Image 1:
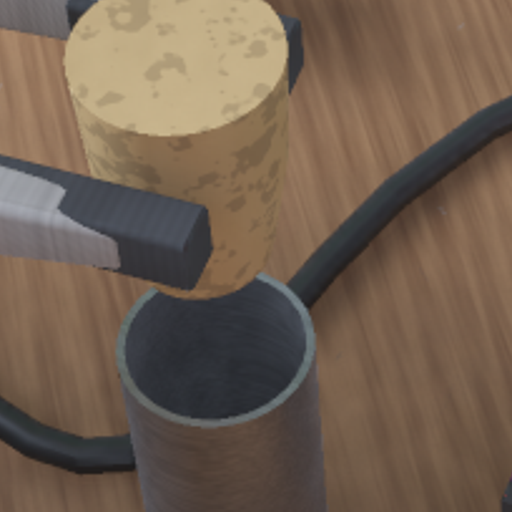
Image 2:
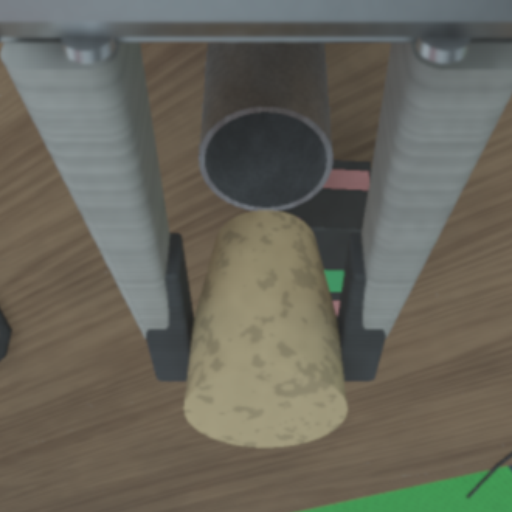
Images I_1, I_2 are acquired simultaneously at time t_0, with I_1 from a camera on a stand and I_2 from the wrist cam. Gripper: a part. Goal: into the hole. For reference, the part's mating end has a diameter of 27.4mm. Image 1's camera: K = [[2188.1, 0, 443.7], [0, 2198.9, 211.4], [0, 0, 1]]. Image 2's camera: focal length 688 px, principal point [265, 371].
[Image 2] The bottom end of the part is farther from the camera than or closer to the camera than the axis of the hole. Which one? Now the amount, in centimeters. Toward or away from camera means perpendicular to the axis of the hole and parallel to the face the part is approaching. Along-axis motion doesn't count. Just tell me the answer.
0.0 cm
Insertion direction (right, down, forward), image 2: [0.00, -0.85, 0.52]
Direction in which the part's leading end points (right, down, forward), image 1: [0.00, 0.64, 0.77]
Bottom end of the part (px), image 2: [265, 246]
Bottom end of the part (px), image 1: [201, 241]
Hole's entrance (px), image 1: [215, 344]
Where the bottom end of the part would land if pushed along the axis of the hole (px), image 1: [214, 343]

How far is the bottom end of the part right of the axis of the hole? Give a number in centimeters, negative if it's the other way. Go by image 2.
0.0
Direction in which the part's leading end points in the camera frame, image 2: [0.00, -0.85, 0.52]
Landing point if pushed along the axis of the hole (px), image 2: [265, 163]
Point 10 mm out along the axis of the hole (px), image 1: [210, 304]
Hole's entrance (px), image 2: [265, 163]
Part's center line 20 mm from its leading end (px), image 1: [189, 149]
